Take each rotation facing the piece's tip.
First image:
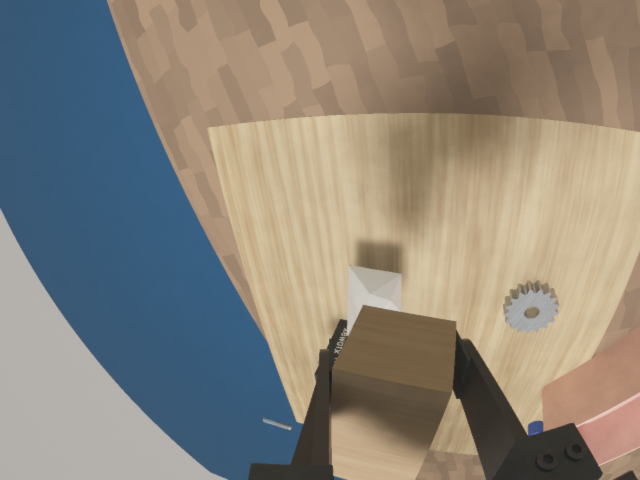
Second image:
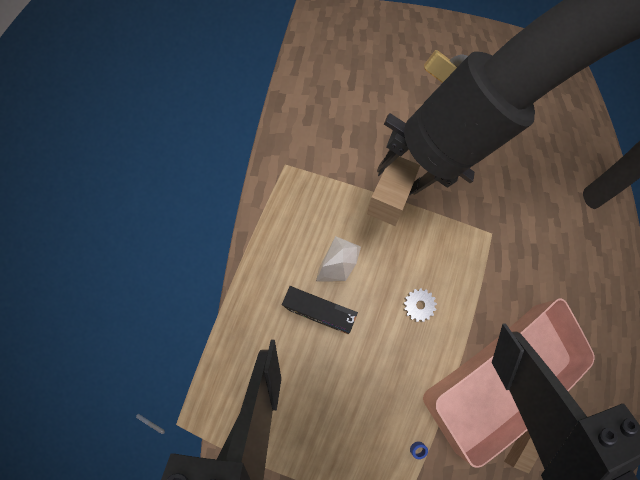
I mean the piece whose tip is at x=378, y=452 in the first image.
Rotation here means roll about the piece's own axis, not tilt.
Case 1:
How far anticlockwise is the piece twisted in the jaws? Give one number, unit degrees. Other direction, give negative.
+20
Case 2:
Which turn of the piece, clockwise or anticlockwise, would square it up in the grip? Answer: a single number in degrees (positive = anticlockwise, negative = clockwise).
-20
